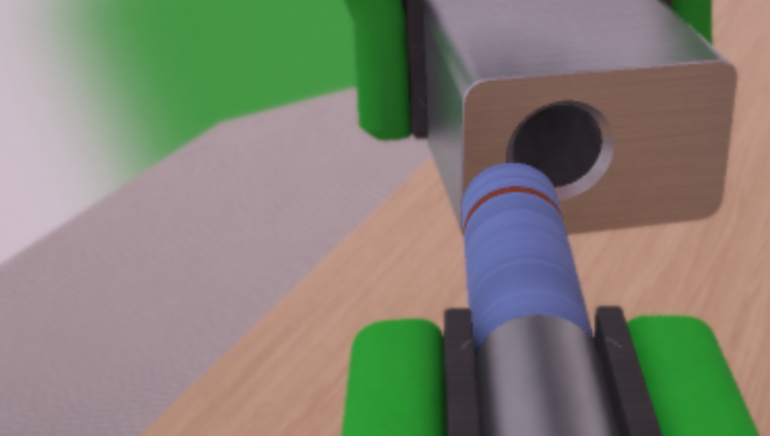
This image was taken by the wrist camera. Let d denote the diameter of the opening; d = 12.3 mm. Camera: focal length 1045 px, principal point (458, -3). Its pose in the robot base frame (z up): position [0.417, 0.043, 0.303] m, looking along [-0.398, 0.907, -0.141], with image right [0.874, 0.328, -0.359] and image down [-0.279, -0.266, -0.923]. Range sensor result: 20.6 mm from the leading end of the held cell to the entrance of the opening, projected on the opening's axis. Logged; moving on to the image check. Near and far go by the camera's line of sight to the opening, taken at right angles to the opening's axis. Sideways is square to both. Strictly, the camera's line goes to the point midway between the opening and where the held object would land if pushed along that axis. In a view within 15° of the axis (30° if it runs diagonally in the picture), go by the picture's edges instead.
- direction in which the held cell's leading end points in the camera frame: [-0.03, -0.28, 0.96]
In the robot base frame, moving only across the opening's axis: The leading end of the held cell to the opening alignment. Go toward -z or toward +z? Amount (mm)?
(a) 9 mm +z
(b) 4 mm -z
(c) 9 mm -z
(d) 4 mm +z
c
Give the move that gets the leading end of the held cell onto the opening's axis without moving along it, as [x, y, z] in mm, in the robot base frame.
[7.3, 6.8, -9.5]
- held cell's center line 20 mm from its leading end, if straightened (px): (565, 323)
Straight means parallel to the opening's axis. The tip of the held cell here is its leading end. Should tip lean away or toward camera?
toward
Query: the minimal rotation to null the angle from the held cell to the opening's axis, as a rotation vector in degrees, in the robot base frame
[8, 2, 8]
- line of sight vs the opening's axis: 34 degrees
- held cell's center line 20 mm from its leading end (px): (526, 310)
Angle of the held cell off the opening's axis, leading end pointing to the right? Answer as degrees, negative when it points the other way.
7
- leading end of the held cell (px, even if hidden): (509, 205)
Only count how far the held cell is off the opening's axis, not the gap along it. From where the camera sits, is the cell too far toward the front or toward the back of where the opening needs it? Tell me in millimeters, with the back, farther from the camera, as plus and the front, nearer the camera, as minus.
-11 mm
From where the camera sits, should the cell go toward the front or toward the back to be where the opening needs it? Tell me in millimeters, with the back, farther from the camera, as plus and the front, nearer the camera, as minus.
+11 mm
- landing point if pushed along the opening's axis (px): (468, 118)
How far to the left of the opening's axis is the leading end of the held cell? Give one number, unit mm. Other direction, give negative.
8
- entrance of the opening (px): (560, 151)
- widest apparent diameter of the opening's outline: 94 px
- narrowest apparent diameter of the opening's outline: 79 px
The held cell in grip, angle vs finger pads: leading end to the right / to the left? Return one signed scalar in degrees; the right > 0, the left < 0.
0
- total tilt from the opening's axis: 11 degrees
